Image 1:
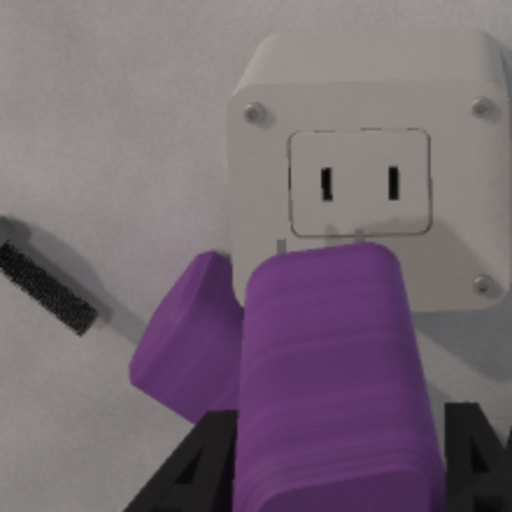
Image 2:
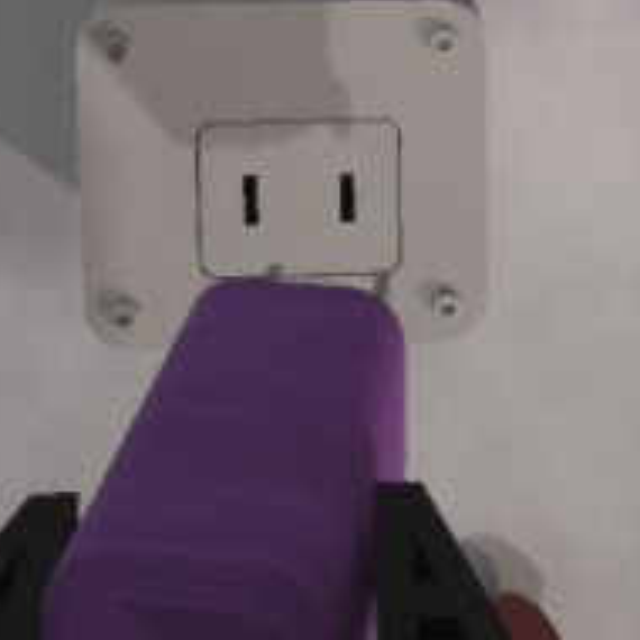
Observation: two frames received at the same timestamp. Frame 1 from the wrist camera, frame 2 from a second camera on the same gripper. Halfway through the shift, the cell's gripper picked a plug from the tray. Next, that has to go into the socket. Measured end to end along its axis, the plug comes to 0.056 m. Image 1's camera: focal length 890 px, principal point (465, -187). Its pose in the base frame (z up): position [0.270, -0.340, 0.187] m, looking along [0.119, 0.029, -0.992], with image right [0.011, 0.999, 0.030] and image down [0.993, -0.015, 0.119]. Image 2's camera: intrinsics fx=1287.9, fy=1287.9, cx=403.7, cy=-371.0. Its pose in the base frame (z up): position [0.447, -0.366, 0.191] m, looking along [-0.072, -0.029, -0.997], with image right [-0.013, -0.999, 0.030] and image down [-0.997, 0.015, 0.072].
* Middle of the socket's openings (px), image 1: (360, 184)
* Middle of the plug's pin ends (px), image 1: (320, 250)
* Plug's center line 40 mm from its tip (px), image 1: (335, 444)
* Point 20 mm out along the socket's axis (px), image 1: (349, 247)
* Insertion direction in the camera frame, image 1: [-0.03, -0.12, 0.99]
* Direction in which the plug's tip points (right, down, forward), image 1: [-0.20, -0.12, 0.97]
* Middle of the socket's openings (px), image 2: (299, 198)
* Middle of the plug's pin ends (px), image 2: (330, 293)
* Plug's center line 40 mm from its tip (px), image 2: (236, 564)
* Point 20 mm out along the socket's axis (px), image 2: (290, 287)
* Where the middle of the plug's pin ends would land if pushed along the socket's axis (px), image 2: (334, 199)
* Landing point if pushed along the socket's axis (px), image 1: (335, 183)

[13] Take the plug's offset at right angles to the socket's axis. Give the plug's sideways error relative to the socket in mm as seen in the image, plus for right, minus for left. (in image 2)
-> +4.7 mm

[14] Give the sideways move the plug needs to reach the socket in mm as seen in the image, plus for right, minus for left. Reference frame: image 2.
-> -4.7 mm
